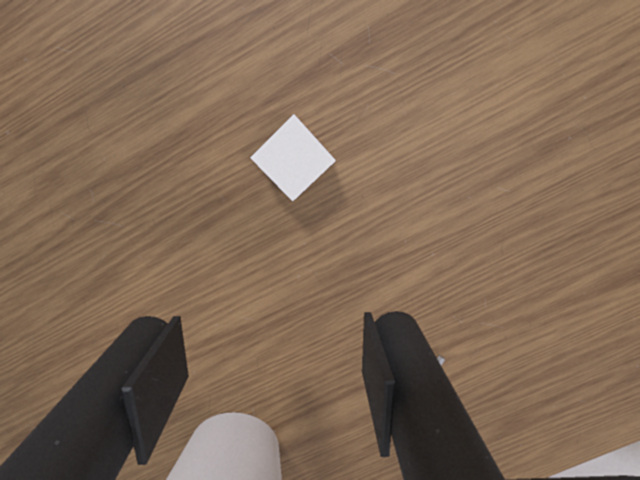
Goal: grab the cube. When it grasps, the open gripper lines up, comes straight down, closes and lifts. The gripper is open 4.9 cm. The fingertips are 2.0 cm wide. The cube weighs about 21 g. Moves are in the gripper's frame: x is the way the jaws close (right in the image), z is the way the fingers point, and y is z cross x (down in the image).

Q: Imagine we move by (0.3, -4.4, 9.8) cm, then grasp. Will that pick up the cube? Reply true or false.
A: true
